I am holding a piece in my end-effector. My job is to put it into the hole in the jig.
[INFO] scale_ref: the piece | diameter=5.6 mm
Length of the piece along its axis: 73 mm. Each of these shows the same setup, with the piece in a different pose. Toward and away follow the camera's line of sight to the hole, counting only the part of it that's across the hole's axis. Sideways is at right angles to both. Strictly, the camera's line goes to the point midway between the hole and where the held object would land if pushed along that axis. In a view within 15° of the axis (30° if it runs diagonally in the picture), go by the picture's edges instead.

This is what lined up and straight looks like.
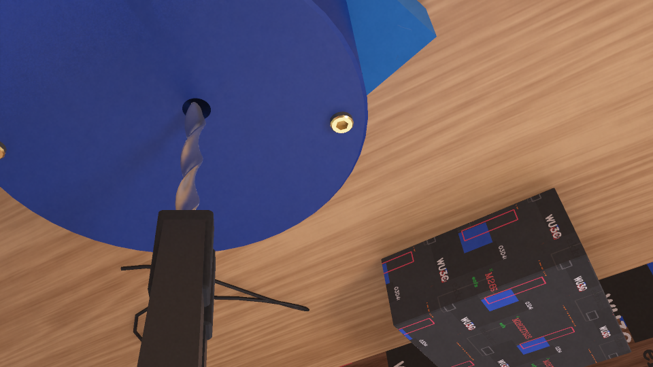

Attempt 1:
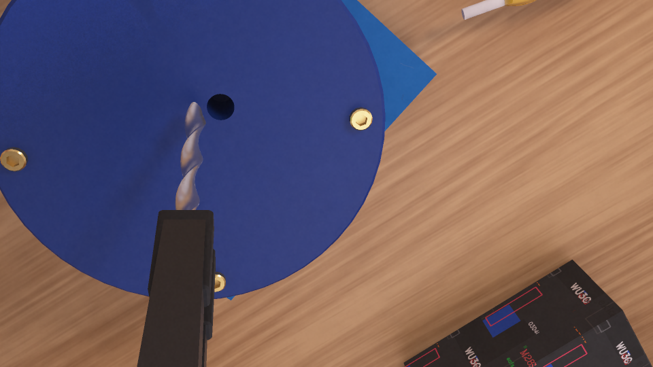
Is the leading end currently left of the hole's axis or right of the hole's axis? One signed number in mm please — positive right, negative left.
-6
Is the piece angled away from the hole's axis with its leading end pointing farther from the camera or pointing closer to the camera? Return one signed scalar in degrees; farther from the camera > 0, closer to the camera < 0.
-22
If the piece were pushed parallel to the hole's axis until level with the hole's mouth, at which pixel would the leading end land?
(197, 105)

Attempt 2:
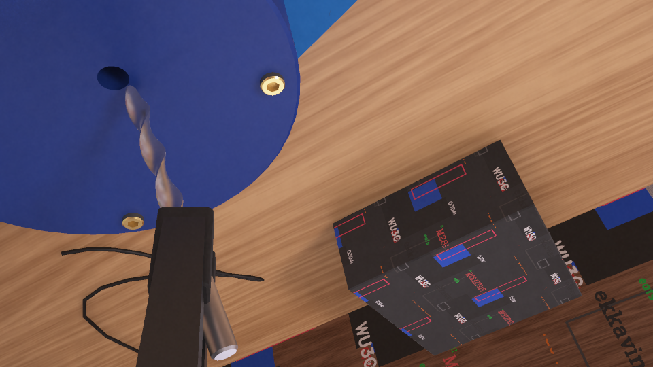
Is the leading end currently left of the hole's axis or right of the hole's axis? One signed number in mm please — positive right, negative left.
+5
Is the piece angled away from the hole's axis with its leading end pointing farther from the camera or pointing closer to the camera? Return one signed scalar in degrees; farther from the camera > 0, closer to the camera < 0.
-4
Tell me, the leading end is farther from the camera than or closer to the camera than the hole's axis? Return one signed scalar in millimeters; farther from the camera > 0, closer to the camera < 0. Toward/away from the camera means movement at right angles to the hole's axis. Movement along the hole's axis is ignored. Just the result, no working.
+2
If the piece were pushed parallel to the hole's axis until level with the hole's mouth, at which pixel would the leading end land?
(132, 87)

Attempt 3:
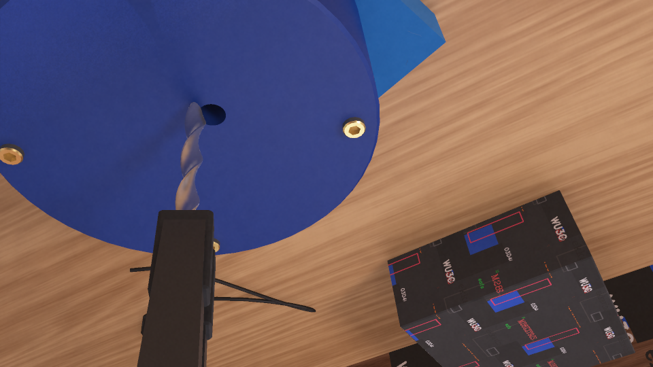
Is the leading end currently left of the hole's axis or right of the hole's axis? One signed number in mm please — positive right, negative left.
-4
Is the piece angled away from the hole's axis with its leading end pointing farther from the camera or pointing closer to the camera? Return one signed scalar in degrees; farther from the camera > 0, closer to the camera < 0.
0
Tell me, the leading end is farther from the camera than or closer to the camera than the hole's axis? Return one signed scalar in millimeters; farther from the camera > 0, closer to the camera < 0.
-2
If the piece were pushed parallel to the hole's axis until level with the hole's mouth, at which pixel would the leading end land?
(196, 107)

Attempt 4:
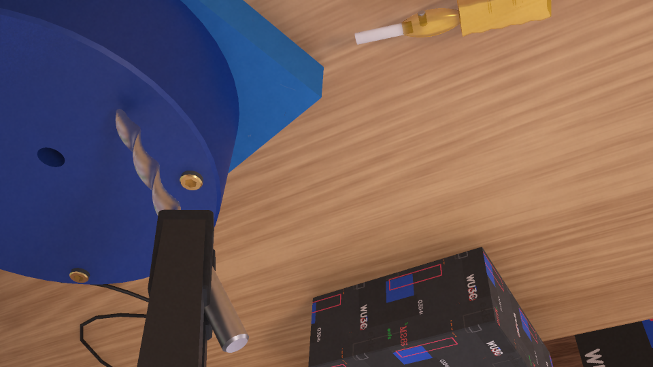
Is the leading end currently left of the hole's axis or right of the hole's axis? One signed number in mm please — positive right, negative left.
+12
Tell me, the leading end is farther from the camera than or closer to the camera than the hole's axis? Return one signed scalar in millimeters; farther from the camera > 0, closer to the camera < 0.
-29
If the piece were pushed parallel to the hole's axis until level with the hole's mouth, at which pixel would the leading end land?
(125, 109)
